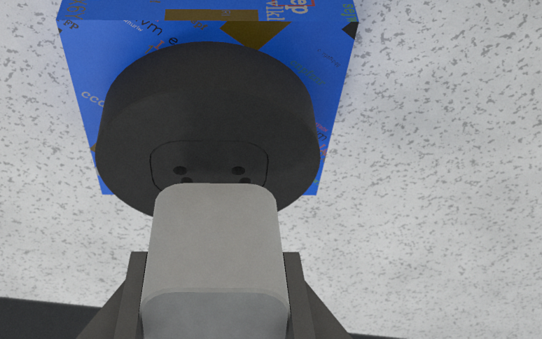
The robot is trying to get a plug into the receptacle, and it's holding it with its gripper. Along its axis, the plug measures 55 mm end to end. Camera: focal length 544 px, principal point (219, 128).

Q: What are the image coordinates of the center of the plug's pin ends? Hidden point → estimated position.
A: (215, 181)

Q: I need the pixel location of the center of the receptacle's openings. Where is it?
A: (209, 170)

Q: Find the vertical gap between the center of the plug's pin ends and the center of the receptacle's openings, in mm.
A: 4.1

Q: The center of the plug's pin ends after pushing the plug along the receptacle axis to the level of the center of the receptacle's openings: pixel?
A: (216, 171)

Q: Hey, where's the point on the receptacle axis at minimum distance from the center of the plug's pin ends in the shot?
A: (209, 180)

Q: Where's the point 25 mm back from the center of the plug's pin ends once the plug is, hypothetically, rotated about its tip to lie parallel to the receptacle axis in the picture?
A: (215, 250)

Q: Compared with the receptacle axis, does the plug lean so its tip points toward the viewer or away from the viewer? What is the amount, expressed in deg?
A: 14.7° away

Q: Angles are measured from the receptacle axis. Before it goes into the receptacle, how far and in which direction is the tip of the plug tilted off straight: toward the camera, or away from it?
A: 14.7° away from the camera

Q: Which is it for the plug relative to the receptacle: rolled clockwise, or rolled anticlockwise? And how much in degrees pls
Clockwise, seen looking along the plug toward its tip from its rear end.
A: 0.0°

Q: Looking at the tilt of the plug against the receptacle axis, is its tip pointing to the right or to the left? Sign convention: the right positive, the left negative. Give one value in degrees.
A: 0.3

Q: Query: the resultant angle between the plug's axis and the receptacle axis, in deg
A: 14.7
